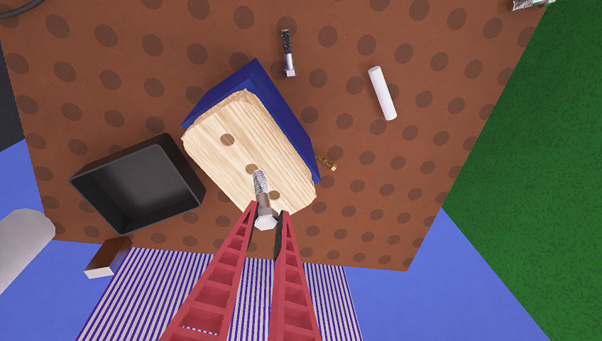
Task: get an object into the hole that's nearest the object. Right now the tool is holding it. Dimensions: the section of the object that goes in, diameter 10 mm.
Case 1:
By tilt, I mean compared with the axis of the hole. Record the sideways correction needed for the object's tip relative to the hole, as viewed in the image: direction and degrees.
Right, 10°
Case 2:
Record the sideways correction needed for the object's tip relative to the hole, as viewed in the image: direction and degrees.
Right, 10°
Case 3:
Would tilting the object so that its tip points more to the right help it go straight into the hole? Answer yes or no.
yes
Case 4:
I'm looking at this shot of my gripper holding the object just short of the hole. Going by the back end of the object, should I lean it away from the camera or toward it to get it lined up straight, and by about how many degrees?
Toward the camera, 13°
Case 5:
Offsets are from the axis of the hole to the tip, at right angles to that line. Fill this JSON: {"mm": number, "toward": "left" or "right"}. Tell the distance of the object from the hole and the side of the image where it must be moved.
{"mm": 5.8, "toward": "left"}
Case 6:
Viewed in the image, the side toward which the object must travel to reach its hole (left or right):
Left
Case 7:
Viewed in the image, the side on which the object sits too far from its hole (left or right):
Right
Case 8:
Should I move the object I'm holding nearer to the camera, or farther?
I should move it farther.
